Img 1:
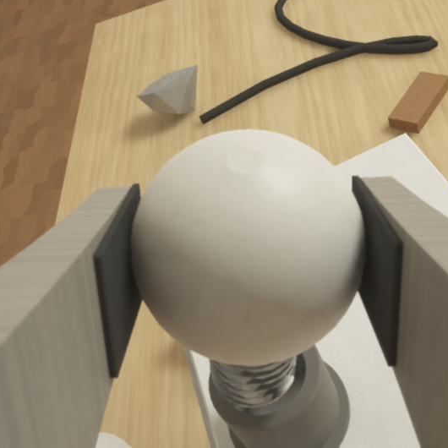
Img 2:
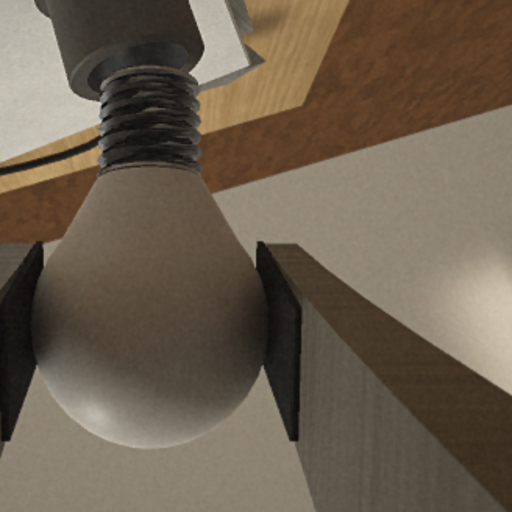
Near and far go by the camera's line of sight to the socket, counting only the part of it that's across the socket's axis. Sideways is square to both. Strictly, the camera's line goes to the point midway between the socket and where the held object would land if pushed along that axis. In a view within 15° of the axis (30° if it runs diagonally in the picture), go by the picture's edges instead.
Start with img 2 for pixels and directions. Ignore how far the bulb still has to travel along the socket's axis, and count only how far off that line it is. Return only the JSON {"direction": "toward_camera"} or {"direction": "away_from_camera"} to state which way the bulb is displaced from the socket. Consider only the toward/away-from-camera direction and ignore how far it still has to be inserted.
{"direction": "toward_camera"}
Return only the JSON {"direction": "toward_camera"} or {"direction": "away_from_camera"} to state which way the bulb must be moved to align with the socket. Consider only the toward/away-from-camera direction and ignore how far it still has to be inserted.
{"direction": "away_from_camera"}
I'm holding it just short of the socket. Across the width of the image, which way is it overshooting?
To the right.
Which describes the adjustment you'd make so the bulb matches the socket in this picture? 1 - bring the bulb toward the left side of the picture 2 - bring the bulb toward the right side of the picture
1
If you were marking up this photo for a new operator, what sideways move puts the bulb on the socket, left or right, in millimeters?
Left, 1 mm
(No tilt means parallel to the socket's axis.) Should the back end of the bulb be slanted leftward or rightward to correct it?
It should be slanted rightward.
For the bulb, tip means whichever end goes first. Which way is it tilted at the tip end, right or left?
right
